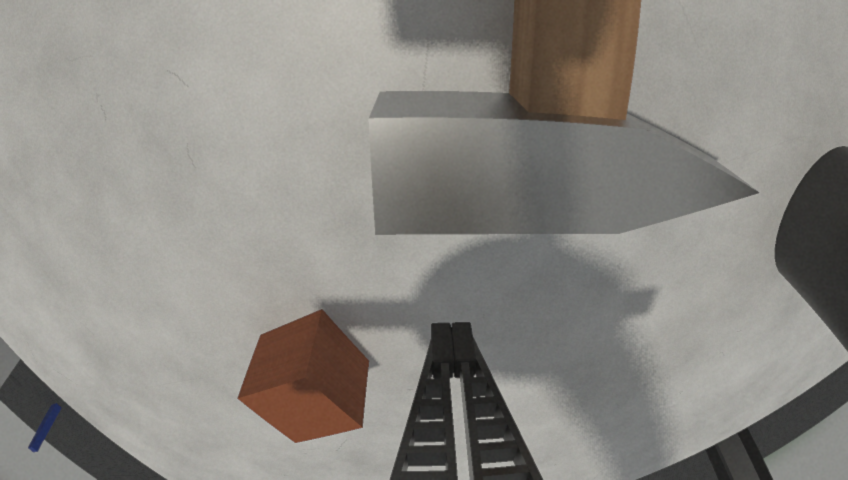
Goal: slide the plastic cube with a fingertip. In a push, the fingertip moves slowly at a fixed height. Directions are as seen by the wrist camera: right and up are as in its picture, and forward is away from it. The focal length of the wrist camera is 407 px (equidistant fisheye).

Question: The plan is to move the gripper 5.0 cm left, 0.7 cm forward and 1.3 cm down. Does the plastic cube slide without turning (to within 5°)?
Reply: No.
